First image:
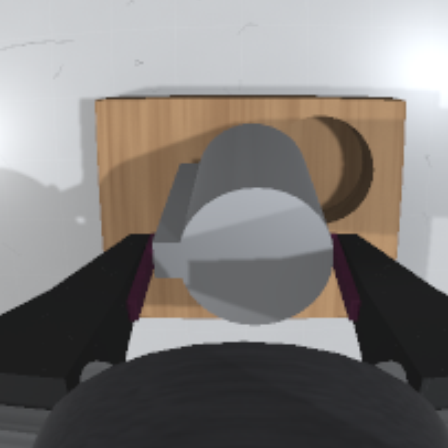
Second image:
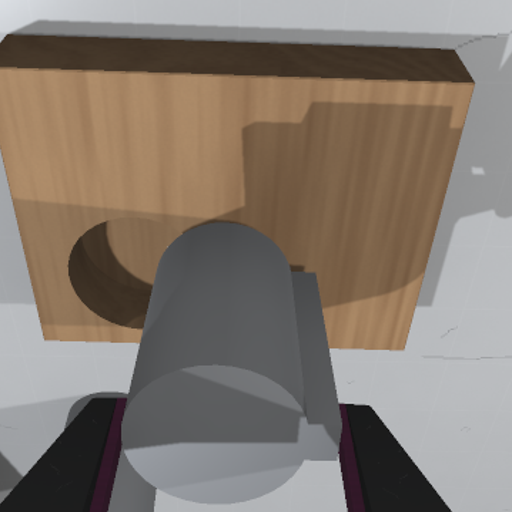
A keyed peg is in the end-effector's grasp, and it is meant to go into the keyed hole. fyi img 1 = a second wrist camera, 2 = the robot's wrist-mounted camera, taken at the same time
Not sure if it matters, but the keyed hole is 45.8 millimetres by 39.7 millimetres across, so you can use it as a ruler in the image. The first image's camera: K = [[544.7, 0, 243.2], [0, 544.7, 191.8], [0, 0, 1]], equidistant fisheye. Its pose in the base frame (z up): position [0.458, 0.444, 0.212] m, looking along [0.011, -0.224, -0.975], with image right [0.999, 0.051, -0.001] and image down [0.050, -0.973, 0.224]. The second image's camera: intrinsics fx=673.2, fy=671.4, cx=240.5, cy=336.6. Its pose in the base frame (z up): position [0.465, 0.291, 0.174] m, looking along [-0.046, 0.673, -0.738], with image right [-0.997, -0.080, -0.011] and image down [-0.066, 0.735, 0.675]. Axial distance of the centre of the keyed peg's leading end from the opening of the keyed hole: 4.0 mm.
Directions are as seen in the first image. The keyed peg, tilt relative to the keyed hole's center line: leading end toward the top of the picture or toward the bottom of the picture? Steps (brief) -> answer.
Leading end at [252, 176]
50 mm back along its center line: [255, 239]
If it were straight, that would be at [255, 214]
The difference has a component of 25.4 px toward the bottom of the picture
At about 3.67 px/mm, that's 25.4 / 3.67 = 6.9 mm
Its rear end leans asin(6.9 / 50) = 8° that way, so its leading end points toward the top of the picture
Answer: Up
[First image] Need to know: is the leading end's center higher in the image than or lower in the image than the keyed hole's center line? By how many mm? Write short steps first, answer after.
Leading end at [252, 176], keyed hole at [319, 171]
Gap along the axis ≈ 4.0 mm
Pushed straight in, it lands at [252, 174]
Its miss has a component of 3.2 px toward the bottom of the picture
Scale that way ≈ 2.76 px/mm
Offset = 3.2 / 2.76 = 1.2 mm
Answer: Lower, 1.2 mm
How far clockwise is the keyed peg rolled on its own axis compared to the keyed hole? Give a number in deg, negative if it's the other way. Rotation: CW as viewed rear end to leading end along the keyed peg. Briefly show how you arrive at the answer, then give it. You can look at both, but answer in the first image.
Across its leading end, its midline runs from [189, 176] to [315, 176]
Matched to the keyed hole, that would run from [189, 176] to [315, 176]
So it's rolled about 0°
Answer: 0
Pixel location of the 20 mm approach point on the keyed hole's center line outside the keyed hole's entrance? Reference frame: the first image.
[328, 182]
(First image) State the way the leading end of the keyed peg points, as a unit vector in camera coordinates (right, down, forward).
[0.00, -0.36, 0.93]
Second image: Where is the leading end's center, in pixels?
[223, 285]
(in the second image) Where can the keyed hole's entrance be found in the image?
[139, 277]
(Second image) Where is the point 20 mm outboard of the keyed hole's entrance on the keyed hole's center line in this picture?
[129, 323]
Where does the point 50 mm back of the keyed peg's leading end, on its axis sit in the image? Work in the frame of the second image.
[217, 400]
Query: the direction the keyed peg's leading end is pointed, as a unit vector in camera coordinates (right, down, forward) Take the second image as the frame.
[0.01, -0.57, 0.82]
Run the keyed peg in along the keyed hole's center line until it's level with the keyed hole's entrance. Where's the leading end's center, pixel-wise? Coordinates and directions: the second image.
[224, 276]
